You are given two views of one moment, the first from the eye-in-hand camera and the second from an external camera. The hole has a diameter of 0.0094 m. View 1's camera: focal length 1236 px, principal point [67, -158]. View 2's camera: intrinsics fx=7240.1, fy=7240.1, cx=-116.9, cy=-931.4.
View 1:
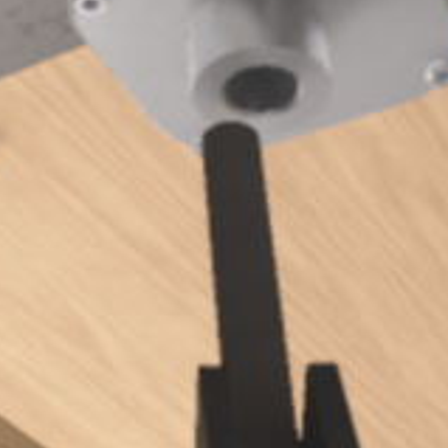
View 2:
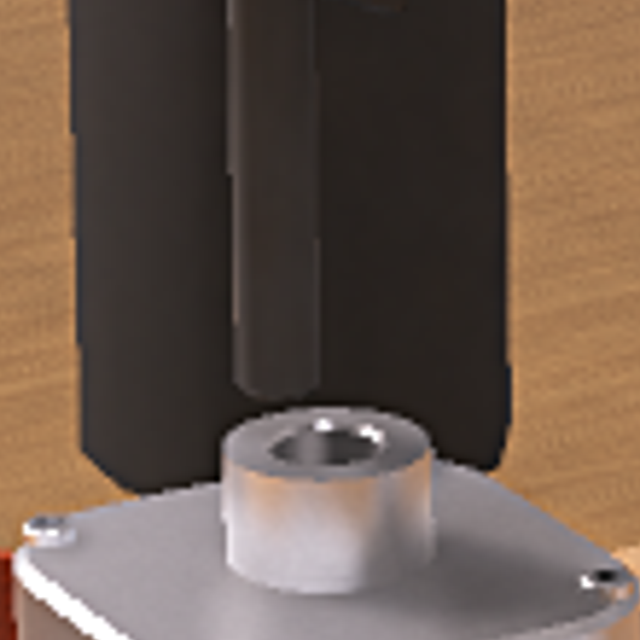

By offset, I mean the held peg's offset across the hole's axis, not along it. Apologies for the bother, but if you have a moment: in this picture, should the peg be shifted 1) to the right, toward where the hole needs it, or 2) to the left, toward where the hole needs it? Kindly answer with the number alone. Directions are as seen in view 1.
1

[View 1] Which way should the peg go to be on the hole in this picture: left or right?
right

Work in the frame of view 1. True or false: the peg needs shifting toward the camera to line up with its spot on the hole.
True
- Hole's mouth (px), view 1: [261, 92]
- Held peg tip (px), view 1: [229, 135]
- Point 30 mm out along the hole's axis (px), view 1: [291, 316]
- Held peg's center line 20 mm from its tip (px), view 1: [245, 280]
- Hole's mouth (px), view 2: [326, 444]
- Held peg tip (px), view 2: [278, 387]
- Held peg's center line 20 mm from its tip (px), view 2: [274, 164]
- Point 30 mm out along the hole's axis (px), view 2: [315, 106]
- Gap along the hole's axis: 3.6 mm
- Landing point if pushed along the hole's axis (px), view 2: [279, 428]
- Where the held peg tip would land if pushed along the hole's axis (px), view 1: [227, 112]
